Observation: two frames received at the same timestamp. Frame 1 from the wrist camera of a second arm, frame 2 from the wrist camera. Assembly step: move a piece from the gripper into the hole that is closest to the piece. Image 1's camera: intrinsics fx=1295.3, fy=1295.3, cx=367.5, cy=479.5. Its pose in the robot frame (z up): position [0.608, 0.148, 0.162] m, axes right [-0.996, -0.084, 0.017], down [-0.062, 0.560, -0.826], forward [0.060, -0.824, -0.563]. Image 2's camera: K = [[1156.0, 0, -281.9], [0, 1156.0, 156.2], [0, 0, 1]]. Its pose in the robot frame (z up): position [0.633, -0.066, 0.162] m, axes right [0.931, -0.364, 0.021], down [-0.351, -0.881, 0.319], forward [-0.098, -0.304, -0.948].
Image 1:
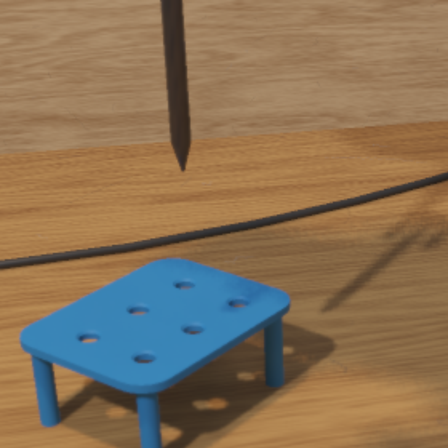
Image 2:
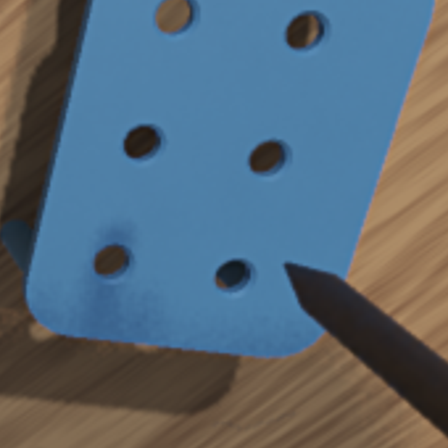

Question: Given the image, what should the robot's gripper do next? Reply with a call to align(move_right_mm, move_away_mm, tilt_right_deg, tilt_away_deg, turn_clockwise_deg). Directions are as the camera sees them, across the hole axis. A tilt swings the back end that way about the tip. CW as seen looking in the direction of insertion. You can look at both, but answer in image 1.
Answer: align(0.0, 0.0, 0, 0, 0)
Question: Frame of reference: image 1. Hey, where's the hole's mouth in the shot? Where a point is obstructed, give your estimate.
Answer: (193, 328)
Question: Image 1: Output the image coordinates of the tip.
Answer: (183, 171)
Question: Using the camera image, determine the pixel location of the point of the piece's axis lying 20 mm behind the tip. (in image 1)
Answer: (177, 84)
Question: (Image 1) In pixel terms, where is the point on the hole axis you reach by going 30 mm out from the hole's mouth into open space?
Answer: (186, 213)
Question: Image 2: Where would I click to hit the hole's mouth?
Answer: (143, 145)
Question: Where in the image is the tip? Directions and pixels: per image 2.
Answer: (286, 264)
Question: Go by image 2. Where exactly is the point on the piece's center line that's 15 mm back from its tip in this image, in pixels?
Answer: (366, 331)
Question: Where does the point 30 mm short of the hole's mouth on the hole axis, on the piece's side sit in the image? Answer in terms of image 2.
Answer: (241, 227)
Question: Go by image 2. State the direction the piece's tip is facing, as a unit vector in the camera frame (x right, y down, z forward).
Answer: [-0.02, -0.32, 0.95]
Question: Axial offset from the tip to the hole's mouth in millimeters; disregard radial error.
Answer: 40 mm
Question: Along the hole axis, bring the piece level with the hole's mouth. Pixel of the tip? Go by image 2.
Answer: (143, 145)
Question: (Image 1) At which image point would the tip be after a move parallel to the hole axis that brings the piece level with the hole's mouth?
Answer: (193, 328)
